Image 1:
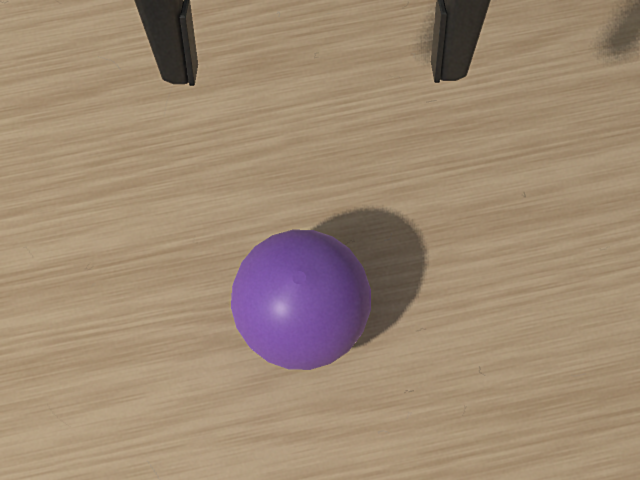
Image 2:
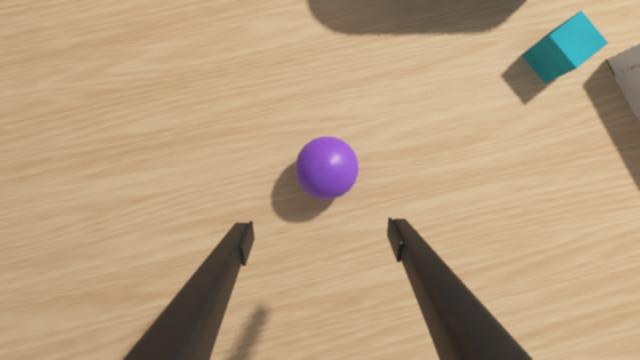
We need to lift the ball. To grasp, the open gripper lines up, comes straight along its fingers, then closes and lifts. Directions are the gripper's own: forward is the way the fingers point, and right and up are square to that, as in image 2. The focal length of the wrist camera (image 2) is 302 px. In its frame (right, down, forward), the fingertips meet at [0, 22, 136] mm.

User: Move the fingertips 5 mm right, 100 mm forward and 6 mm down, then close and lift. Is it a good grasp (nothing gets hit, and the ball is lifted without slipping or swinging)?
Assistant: Yes.
